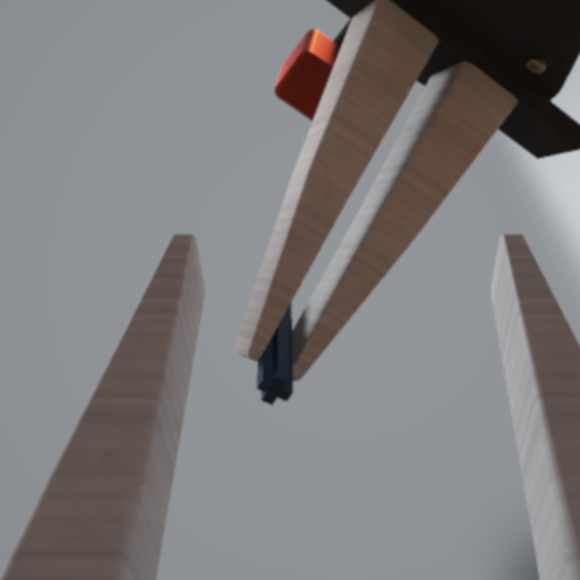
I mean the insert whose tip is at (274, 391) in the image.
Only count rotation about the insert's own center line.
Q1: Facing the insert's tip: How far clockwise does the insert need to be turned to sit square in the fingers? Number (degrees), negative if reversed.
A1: +5
